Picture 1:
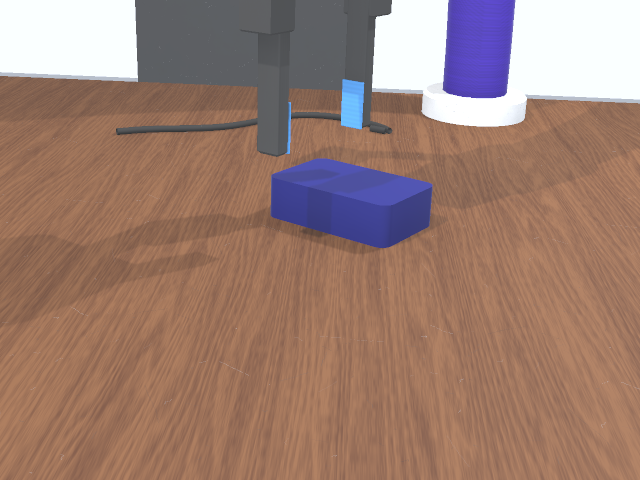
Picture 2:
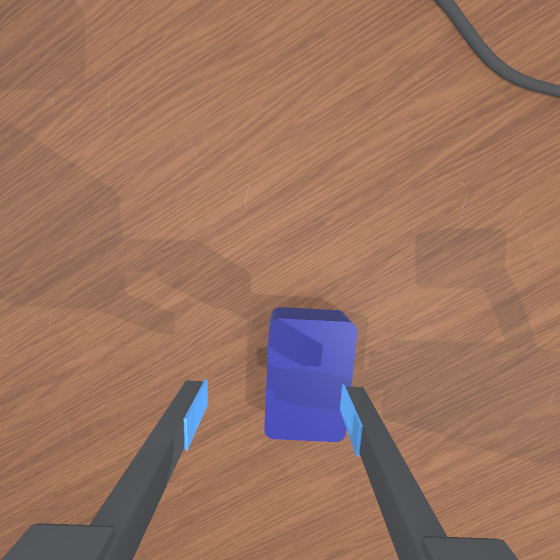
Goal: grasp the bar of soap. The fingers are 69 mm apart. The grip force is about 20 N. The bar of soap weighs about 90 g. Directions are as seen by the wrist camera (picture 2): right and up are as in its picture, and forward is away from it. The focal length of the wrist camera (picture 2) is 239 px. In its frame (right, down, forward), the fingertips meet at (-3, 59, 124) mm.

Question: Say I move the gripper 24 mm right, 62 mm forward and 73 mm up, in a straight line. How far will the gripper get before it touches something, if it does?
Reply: About 37 mm

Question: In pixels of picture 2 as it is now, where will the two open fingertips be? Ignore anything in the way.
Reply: (263, 260) and (351, 263)

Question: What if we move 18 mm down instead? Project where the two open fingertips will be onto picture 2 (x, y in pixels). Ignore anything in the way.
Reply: (207, 426) and (340, 431)

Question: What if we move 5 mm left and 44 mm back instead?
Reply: (151, 454) and (358, 461)

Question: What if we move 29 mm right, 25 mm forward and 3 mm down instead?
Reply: (265, 378) and (376, 383)

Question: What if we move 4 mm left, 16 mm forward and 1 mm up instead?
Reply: (209, 378) and (327, 382)
